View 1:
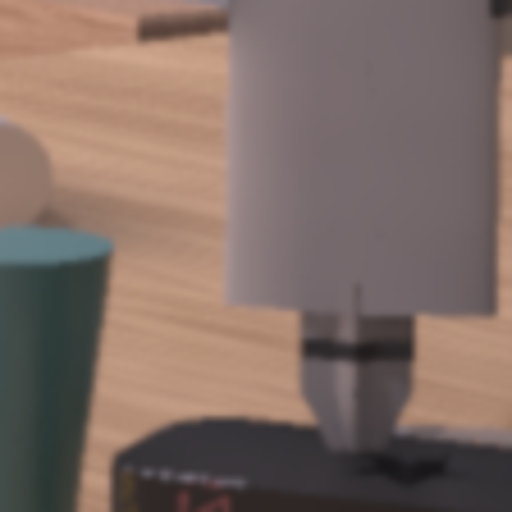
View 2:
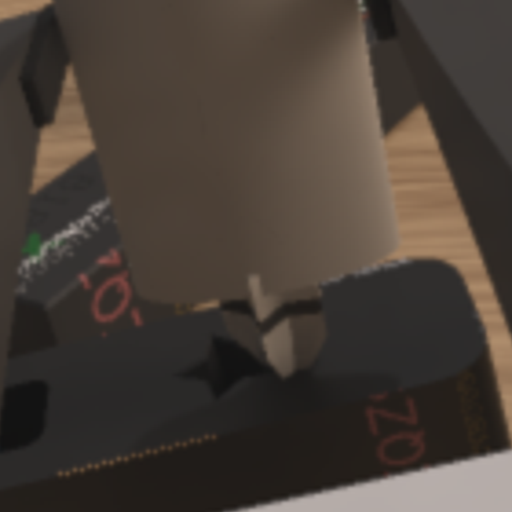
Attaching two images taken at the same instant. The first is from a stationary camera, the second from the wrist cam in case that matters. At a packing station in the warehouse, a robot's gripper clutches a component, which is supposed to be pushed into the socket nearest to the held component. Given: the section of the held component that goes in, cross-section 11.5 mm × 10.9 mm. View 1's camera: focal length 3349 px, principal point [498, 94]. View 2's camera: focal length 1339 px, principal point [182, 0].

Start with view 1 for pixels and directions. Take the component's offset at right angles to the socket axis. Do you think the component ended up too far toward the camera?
No
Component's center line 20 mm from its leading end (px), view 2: [256, 220]
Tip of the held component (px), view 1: [357, 448]
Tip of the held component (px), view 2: [289, 361]
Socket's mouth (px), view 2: [229, 361]
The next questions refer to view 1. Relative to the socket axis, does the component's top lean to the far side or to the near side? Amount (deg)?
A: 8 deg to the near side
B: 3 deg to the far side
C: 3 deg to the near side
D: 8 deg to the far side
D
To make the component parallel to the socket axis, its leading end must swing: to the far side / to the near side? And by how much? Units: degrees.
8 deg to the far side
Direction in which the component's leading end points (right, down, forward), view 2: [0.21, 0.87, 0.44]
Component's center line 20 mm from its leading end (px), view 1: [360, 248]
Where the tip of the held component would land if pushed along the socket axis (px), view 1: [356, 453]
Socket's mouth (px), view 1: [409, 468]
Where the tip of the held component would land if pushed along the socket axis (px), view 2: [290, 364]
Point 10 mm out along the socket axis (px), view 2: [207, 289]
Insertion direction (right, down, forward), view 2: [0.26, 0.91, 0.33]
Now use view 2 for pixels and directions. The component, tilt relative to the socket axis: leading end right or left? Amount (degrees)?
2 deg left
